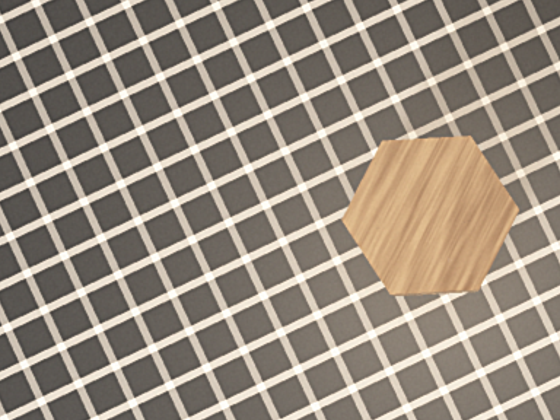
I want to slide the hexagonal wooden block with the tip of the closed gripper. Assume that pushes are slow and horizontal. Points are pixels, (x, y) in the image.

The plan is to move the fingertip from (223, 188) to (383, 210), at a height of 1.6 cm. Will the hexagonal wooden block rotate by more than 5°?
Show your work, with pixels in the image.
In the image, it goes mostly right.
The center of mass is at (431, 219).
The push's line passes through the center of mass.
Pushing right, through the center of mass, slides it with almost no turn.
Answer: No
